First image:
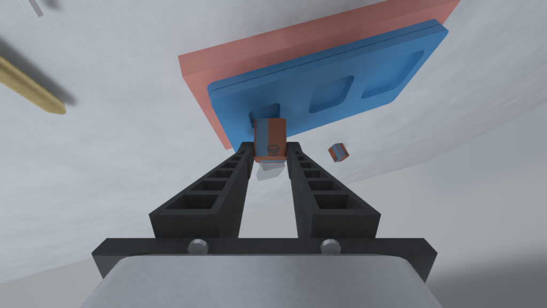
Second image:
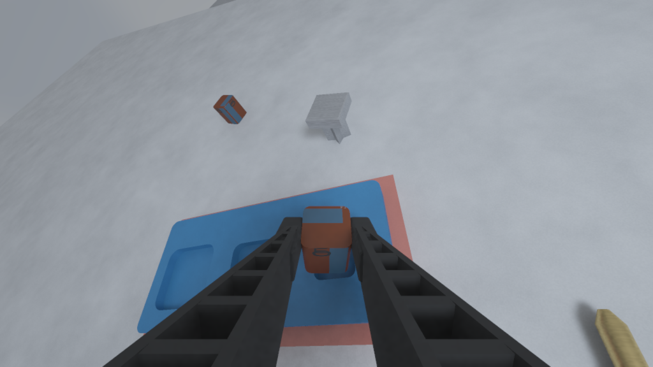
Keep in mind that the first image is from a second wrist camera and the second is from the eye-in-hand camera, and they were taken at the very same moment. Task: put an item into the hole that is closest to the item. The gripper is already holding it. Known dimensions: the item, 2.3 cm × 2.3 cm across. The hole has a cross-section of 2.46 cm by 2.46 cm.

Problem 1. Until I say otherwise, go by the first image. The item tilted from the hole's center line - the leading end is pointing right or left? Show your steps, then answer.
Leading end at (270, 124)
20 mm back along its center line: (270, 149)
If it were straight, that would be at (279, 146)
The difference has a component of 9.9 px left
At about 1.37 px/mm, that's 9.9 / 1.37 = 7.2 mm
Its tail end leans asin(7.2 / 20) = 21° that way, so its leading end points right
Final answer: right
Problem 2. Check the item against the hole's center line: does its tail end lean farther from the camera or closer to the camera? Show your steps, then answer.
Leading end at (270, 124)
20 mm back along its center line: (270, 149)
If it were straight, that would be at (279, 146)
The difference has a component of 1.4 px farther from the camera
At about 0.58 px/mm, that's 1.4 / 0.58 = 2.4 mm
Its tail end leans asin(2.4 / 20) = 7° that way, so its leading end points closer to the camera
Final answer: farther
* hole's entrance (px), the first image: (265, 116)
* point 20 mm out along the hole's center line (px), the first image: (274, 137)
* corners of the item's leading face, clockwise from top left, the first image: (253, 118), (286, 118), (284, 129), (256, 129)
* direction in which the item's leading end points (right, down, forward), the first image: [0.00, -0.97, 0.24]
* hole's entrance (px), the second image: (333, 256)
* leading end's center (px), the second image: (326, 252)
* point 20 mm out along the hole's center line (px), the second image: (321, 246)
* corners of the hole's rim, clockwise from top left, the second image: (313, 238), (352, 232), (356, 276), (313, 280)
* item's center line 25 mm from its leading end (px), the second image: (326, 228)
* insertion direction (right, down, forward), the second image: [0.34, 0.50, 0.80]
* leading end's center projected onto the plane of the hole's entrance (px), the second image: (331, 256)
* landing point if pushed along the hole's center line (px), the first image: (266, 116)
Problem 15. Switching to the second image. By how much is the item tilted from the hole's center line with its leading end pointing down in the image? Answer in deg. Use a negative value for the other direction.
11
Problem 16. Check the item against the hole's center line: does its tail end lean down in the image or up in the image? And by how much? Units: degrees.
up, 11°
